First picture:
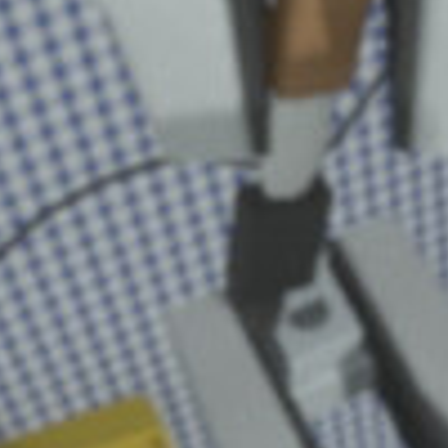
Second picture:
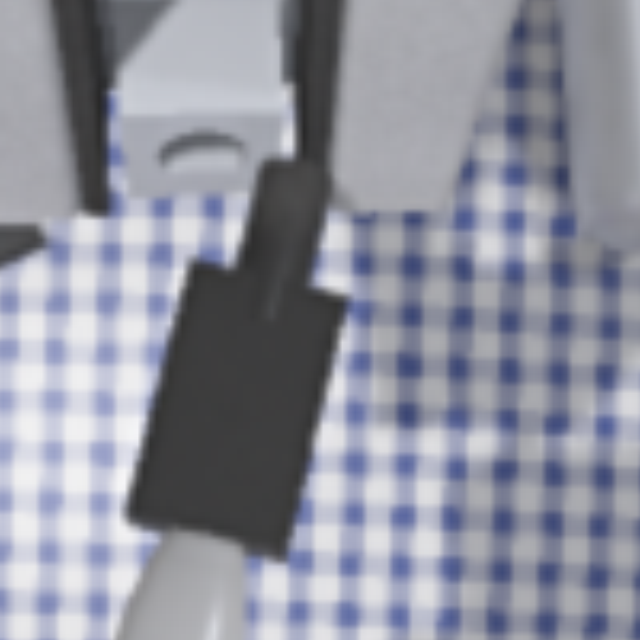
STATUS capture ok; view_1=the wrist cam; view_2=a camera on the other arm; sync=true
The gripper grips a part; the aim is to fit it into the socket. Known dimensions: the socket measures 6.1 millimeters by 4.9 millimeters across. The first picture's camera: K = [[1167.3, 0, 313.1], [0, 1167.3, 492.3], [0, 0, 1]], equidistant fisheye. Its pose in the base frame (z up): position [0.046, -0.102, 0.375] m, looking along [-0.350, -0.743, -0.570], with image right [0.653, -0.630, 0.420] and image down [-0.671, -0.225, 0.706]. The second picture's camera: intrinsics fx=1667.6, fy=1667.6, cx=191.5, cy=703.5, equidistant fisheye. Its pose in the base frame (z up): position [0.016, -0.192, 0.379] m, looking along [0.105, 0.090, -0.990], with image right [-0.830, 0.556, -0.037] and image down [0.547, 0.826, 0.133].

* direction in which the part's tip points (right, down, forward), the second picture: [0.24, -0.97, 0.07]
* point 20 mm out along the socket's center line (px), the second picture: (211, 425)
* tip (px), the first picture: (261, 322)
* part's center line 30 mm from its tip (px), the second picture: (191, 596)
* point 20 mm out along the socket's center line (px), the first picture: (301, 245)
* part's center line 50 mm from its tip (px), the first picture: (315, 32)
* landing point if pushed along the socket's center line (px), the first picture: (262, 325)

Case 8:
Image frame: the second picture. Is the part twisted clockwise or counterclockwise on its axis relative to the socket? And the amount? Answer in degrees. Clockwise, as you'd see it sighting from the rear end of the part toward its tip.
Unclear from this view: somewhere between 10° clockwise and 20° counterclockwise. A closer look or another angle would help.

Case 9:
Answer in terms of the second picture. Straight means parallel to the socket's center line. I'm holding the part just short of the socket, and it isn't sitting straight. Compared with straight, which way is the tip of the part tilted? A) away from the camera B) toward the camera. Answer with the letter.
B

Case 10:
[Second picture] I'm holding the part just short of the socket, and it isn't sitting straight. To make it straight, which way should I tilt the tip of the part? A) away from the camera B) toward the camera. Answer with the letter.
A
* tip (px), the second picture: (297, 172)
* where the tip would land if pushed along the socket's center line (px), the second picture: (297, 161)
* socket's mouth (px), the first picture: (307, 311)
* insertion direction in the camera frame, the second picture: [-0.02, -0.97, 0.23]

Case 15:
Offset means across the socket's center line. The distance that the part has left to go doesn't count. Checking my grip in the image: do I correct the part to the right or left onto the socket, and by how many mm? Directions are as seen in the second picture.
Left, 6.3 mm

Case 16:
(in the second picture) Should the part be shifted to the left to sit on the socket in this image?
Yes

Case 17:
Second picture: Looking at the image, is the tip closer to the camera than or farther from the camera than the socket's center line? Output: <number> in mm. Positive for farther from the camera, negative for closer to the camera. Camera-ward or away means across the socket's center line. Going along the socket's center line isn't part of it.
+1.2
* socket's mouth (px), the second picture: (203, 155)

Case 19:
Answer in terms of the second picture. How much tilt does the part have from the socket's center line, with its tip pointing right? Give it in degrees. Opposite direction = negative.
+16

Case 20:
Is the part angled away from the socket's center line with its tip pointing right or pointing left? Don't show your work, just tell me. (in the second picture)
right

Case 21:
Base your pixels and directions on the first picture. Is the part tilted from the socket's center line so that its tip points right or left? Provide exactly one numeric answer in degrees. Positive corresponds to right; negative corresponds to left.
-12

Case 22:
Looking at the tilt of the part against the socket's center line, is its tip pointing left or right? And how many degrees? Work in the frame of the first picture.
left, 12°
